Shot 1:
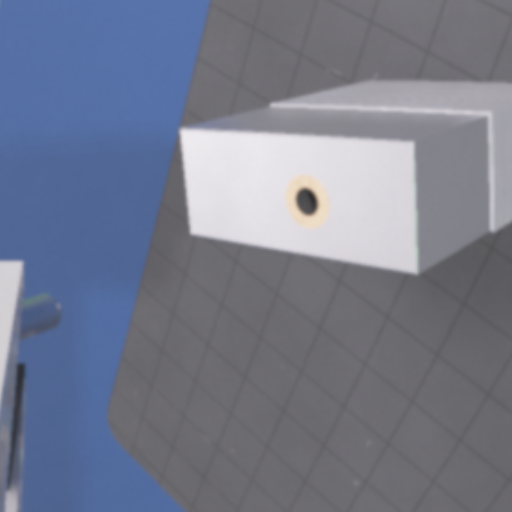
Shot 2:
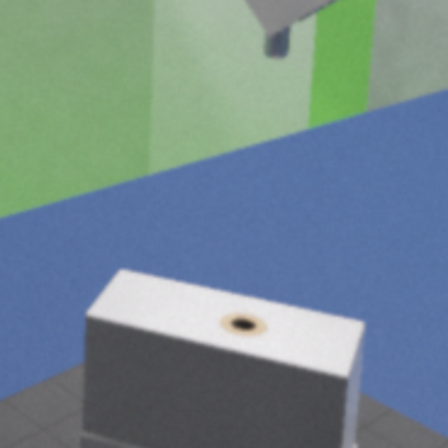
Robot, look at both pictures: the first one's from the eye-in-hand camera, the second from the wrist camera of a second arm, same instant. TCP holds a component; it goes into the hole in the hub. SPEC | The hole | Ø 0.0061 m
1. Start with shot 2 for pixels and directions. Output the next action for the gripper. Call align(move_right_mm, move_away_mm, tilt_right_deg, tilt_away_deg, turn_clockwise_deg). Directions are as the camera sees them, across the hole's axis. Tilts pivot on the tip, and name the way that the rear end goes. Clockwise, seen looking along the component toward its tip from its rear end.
align(-3.5, 1.2, 0, -1, 0)
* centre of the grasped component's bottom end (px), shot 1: (53,309)
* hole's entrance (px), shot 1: (306,201)
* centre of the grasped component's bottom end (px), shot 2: (275,56)
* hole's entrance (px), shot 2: (243,324)
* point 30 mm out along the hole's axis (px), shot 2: (250,208)
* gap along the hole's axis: 67.1 mm
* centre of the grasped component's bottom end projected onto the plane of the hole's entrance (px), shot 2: (258,329)
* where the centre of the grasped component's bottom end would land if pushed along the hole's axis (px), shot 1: (321,205)
